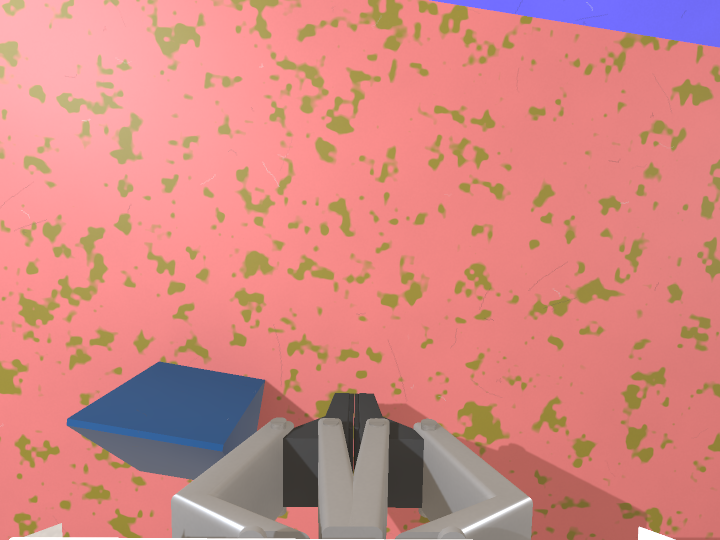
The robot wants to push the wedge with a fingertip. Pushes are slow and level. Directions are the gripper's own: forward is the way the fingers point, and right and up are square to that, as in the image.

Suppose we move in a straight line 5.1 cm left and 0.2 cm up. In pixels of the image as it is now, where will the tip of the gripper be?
(213, 413)

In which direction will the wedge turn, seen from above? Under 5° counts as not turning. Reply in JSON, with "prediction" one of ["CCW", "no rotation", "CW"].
{"prediction": "CCW"}
